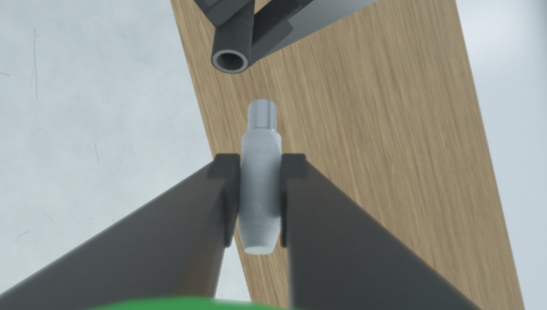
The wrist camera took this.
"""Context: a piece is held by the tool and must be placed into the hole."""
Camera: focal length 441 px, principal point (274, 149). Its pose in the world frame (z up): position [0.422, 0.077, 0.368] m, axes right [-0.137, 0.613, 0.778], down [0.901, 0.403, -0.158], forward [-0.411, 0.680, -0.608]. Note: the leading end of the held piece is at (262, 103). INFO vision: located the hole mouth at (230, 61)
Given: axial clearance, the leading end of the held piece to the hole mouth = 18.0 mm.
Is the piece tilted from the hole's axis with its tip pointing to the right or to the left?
left
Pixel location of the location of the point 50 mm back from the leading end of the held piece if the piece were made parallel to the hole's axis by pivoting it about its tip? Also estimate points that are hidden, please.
(252, 242)
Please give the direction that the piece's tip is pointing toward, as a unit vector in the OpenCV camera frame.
[0.01, -0.88, 0.48]
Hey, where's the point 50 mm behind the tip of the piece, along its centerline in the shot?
(258, 242)
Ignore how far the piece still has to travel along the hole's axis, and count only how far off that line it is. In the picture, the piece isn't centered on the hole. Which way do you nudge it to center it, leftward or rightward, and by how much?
Leftward, 13.1 mm
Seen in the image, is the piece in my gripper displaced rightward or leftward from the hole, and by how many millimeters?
Rightward, 13.1 mm
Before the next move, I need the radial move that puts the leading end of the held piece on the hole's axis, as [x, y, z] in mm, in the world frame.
[1.2, -8.4, -10.1]
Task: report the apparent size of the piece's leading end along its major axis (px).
19 px
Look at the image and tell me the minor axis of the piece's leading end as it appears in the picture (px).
11 px
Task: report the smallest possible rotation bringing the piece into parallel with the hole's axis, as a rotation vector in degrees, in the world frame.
[0, 2, -1]
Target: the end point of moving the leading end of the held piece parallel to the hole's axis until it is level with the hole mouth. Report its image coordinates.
(265, 63)
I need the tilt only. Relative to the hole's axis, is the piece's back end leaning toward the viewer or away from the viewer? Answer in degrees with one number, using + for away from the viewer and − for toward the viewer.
0
